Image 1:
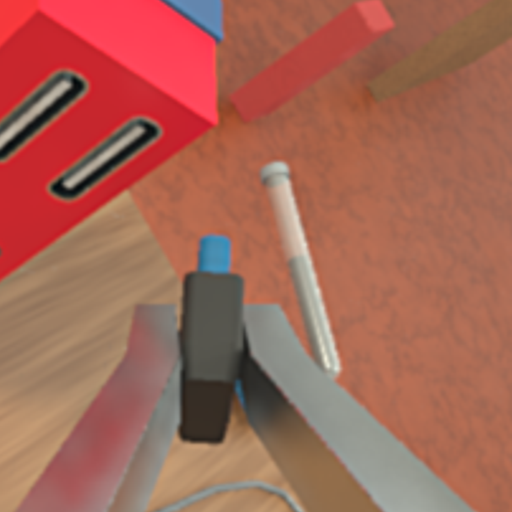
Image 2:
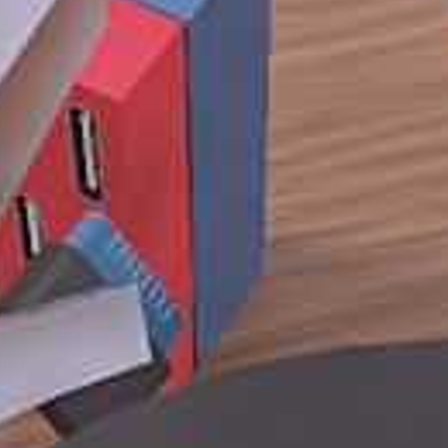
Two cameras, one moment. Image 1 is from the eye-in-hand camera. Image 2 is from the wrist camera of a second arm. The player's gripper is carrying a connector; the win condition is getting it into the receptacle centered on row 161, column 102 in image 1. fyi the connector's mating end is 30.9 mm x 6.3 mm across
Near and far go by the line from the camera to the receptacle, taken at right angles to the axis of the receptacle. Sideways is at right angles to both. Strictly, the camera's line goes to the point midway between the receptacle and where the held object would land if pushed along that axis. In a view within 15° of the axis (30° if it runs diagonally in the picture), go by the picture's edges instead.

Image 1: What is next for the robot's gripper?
Tilt the connector's back end 3° right, pivoting on its leading end. Turn it 41° clockwise, as seen from its back end. Shift the connector 23.1 mm left and 14.0 mm toward the camera. Then push it straight in.
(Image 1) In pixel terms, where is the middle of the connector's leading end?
(210, 278)
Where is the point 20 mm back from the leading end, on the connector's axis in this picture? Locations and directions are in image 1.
(207, 360)
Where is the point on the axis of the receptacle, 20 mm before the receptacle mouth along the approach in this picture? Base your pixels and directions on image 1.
(99, 236)
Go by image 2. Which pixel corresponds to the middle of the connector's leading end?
(138, 267)
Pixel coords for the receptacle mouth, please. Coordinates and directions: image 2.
(86, 155)
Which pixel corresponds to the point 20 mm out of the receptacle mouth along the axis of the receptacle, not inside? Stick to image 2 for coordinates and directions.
(32, 223)
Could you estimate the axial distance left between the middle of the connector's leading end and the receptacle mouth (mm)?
20.3 mm
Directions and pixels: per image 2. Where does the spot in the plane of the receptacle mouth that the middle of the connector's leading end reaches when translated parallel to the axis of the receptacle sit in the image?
(192, 193)
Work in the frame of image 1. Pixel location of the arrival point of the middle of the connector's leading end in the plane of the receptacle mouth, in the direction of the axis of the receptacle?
(208, 203)
